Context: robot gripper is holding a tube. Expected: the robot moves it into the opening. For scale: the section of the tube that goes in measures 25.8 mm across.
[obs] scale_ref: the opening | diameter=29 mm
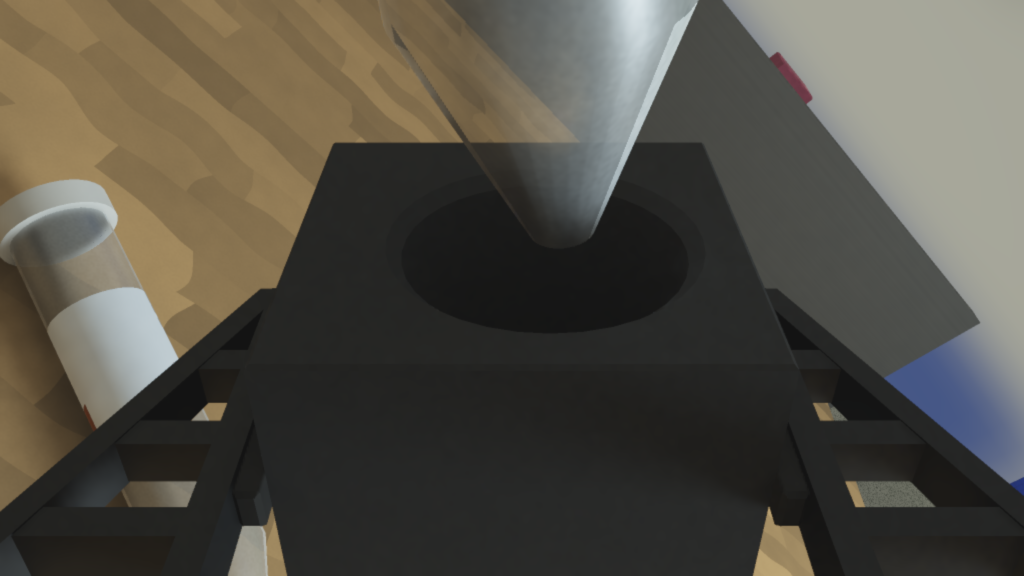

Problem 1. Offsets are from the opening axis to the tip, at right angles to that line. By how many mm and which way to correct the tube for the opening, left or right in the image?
1.7 mm left

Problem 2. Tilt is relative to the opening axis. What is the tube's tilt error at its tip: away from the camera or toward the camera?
The tip is off by 5.6° away from the camera.

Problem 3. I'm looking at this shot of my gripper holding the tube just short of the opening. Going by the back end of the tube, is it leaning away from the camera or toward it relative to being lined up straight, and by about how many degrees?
Toward the camera, 5.6°

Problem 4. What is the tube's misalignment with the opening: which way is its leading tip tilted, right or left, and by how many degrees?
Right, 6.3 degrees

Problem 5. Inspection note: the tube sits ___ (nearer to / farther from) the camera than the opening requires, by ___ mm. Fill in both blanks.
Nearer to, 2.0 mm
